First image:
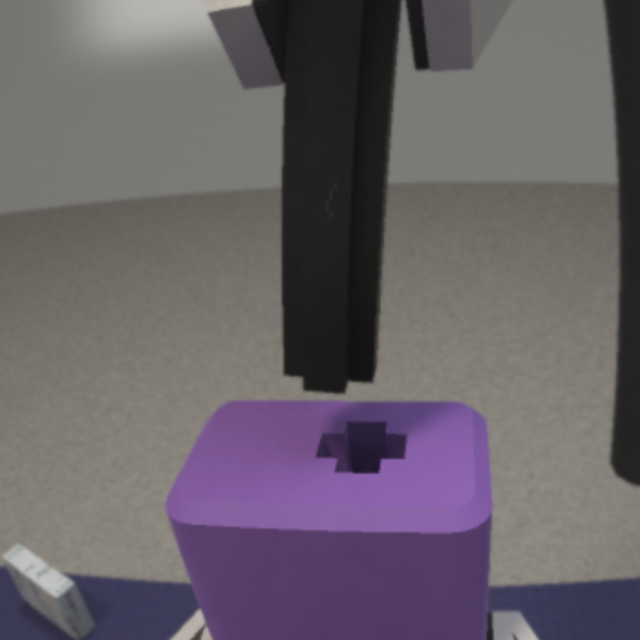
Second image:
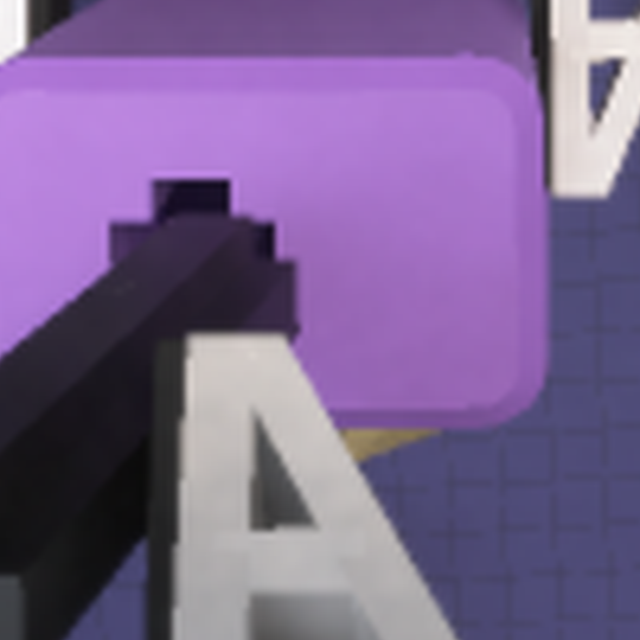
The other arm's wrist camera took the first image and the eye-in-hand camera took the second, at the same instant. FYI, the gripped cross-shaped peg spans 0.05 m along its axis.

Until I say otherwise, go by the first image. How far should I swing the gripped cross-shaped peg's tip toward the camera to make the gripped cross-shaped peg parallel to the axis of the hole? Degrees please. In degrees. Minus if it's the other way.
1.3
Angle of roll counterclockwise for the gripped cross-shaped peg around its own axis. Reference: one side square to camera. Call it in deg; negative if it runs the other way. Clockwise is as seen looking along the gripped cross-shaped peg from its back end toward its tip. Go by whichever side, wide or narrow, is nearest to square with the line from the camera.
-9.0
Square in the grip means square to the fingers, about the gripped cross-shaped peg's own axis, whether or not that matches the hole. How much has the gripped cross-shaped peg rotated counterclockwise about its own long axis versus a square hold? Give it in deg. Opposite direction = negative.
0.0
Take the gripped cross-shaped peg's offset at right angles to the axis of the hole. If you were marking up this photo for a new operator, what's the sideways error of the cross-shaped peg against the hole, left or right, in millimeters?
Left, 2.3 mm
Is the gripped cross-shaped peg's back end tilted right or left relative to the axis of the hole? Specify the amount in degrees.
right, 5.5°
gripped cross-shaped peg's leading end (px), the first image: [331, 369]
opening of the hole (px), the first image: [362, 445]
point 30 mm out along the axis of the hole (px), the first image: [340, 154]
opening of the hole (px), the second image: [192, 259]
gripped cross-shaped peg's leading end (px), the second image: [216, 295]
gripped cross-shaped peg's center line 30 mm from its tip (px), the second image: [62, 453]
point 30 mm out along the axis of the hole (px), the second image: [110, 398]
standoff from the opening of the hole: 9.1 mm
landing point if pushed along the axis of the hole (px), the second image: [234, 259]
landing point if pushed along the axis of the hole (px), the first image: [339, 445]
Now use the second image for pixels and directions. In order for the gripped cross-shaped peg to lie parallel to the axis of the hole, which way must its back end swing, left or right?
right
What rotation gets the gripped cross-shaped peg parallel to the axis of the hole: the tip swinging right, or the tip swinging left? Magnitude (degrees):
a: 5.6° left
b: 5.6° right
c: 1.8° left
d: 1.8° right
a
